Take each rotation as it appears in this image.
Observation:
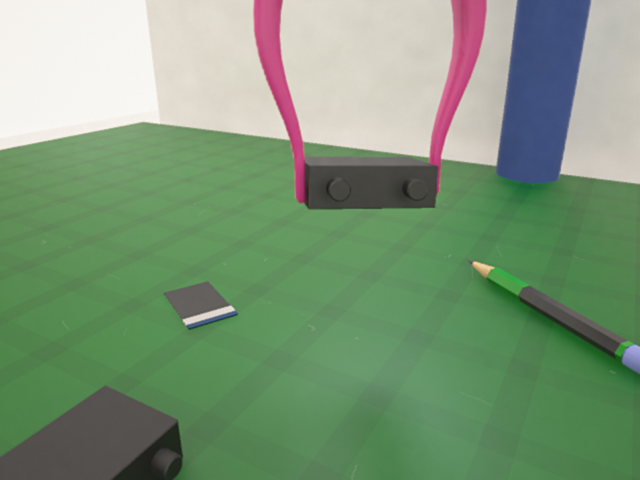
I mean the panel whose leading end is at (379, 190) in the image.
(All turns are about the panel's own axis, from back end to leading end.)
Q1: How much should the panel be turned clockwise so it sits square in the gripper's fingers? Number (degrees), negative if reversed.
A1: -2.5
